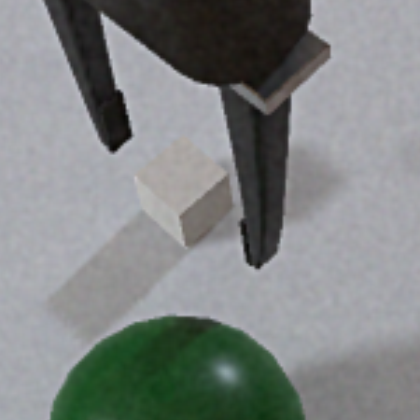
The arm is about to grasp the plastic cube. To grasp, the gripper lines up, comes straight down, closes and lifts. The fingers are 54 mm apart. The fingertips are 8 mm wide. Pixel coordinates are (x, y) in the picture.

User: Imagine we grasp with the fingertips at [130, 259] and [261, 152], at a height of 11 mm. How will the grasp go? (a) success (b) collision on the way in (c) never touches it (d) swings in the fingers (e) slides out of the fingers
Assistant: a
